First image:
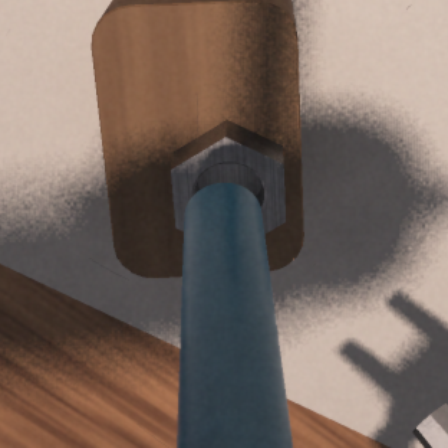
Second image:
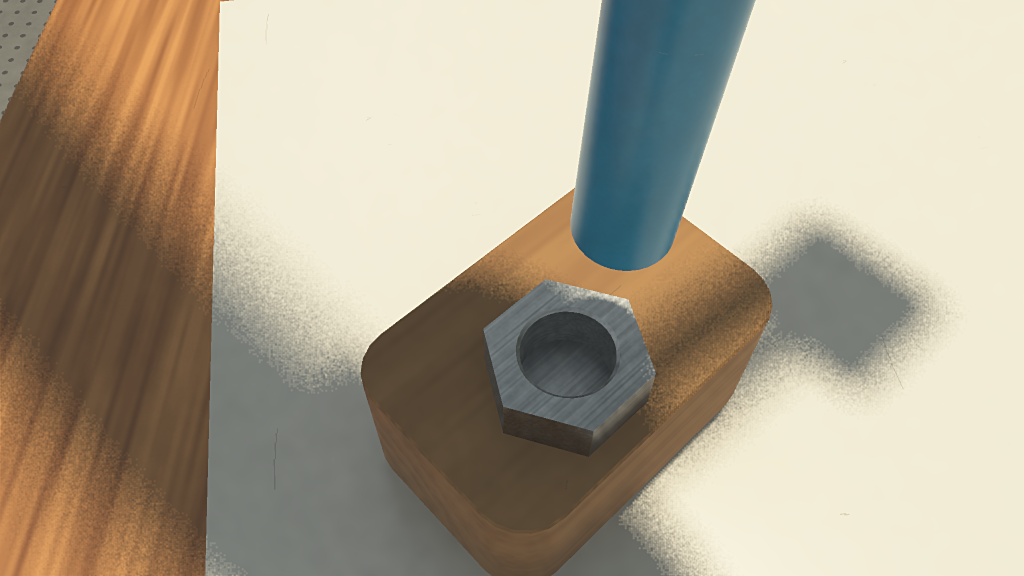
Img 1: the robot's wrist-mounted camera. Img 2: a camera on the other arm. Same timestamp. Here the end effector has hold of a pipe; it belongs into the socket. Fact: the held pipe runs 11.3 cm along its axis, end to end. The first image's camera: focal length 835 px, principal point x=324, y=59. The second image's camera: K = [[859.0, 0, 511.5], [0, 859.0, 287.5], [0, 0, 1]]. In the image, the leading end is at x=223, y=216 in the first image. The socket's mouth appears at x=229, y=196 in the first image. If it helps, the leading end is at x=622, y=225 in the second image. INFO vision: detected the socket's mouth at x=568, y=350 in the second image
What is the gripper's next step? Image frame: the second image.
Swing the pipe's tail end 4 deg farther from the camera, pivoting on its leading end. Shift the pipe 6.3 mm left and 8.3 mm closer to the camera. Then push it straight in.

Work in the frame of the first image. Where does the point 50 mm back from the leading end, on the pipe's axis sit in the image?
x=230, y=365

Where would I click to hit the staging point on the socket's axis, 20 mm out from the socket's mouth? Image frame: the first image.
x=226, y=234

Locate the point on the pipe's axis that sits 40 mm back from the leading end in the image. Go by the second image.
x=664, y=50

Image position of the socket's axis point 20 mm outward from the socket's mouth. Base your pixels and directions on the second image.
x=574, y=294

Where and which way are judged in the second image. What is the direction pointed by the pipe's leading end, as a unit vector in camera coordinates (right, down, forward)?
[-0.02, 0.50, 0.87]

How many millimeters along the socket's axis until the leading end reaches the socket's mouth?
30.2 mm

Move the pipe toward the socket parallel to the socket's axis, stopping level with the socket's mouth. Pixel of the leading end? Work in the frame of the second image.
x=605, y=319

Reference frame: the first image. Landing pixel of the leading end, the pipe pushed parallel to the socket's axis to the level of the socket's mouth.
x=227, y=160

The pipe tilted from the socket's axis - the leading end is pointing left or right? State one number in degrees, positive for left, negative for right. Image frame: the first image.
4

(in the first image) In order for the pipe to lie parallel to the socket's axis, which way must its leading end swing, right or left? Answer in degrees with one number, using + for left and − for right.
-4

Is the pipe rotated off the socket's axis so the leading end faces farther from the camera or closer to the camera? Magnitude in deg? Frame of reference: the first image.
closer, 2 deg

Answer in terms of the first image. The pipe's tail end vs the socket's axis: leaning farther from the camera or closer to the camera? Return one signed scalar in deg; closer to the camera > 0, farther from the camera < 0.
-2
